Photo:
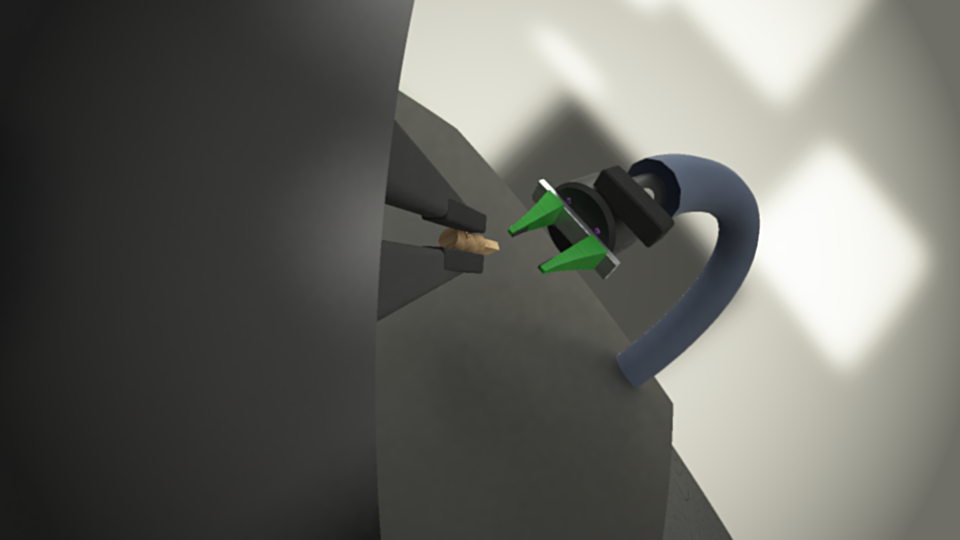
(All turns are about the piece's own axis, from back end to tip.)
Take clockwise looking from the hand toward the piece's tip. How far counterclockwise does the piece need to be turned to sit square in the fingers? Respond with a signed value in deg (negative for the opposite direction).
-23
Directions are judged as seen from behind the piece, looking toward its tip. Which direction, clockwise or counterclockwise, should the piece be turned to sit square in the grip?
Clockwise
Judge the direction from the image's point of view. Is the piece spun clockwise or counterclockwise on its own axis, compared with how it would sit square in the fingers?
Counterclockwise
